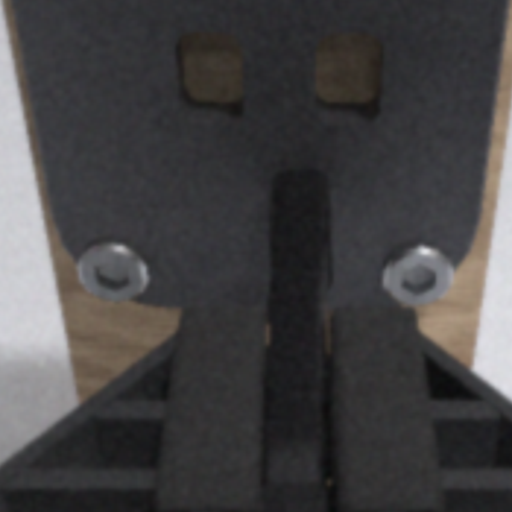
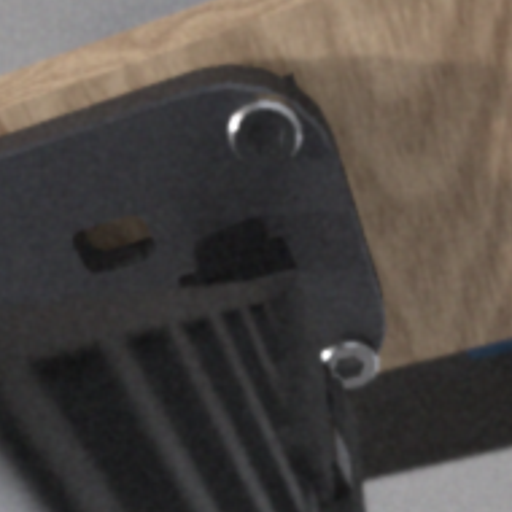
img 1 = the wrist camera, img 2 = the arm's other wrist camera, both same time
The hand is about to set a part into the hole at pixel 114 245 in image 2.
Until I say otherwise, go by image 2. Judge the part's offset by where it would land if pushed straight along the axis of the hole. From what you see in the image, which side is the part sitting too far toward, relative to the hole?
The right
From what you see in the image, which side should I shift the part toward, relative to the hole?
The left
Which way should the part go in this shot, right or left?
It should go left.
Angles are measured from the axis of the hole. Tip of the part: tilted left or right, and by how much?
Left by 6°
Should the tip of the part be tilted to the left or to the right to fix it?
The tip should be tilted to the right.
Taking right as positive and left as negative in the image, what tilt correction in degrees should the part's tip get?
6°
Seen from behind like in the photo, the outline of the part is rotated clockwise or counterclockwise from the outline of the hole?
counterclockwise
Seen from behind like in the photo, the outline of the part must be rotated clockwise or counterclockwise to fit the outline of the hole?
clockwise
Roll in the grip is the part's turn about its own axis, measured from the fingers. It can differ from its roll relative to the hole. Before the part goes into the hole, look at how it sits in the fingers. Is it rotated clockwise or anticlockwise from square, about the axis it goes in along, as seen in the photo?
It's rotated anticlockwise from square.
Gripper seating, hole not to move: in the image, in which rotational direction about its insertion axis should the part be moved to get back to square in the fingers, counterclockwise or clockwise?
Clockwise
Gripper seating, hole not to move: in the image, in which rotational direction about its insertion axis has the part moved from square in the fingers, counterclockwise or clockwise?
Counterclockwise
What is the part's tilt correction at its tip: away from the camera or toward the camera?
The tip needs 4° toward the camera.
